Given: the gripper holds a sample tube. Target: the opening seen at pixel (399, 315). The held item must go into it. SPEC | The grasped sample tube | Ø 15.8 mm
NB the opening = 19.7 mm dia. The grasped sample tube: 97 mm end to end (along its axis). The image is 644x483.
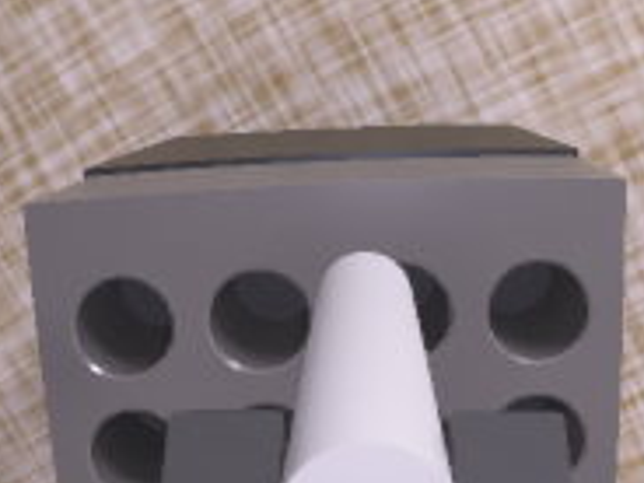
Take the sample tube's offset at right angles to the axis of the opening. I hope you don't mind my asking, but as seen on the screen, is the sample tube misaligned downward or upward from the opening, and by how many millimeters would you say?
Upward, 8.3 mm
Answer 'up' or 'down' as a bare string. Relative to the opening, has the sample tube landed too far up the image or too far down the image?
up
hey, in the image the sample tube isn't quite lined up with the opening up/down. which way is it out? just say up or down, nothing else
up
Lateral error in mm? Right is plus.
-6.6 mm
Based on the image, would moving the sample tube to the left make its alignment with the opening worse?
Yes
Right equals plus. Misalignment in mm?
-6.6 mm
